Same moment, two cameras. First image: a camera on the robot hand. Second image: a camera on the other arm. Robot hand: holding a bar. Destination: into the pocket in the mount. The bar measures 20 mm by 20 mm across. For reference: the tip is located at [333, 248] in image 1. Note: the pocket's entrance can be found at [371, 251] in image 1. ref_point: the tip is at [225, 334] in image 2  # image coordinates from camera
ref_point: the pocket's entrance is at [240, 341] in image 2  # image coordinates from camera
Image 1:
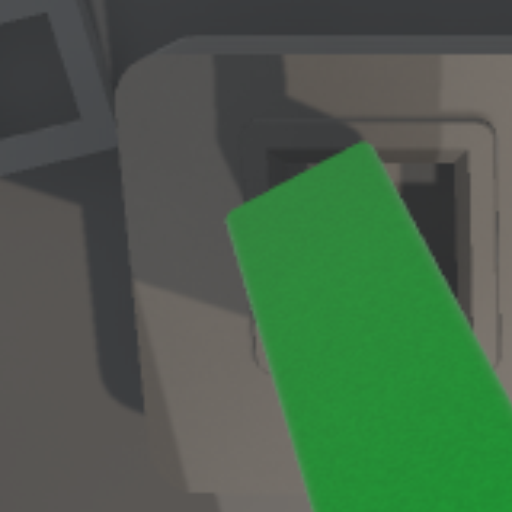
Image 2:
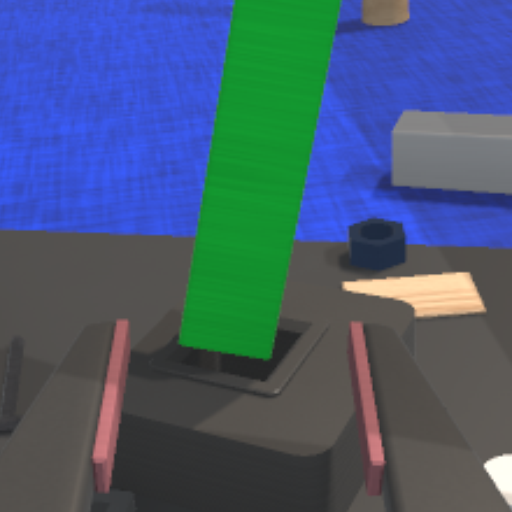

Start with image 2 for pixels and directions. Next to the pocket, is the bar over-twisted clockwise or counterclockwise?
counterclockwise

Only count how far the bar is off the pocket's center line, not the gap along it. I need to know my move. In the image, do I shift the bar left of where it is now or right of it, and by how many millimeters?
Right of it, 3.2 mm

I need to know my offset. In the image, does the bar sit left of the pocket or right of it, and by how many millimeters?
Left of it, 3.2 mm

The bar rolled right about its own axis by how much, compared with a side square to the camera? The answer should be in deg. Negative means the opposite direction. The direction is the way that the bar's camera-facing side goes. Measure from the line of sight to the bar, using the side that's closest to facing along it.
+2

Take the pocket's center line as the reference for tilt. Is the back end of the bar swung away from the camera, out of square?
Yes

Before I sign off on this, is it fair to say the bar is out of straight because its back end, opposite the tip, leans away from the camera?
Yes

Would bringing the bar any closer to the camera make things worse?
Yes

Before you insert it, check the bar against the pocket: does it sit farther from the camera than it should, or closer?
Closer

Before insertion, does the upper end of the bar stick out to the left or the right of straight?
right

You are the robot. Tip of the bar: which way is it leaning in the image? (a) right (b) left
b
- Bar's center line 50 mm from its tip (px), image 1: [403, 414]
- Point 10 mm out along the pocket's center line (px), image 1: [362, 268]
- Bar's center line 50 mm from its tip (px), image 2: [266, 111]
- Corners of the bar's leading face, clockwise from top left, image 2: [184, 310], [270, 325], [271, 360], [177, 344]
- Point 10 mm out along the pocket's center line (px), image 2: [237, 303]
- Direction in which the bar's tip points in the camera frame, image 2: [-0.16, 0.92, 0.35]
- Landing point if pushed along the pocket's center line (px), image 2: [227, 350]
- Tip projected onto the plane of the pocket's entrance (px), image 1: [337, 241]
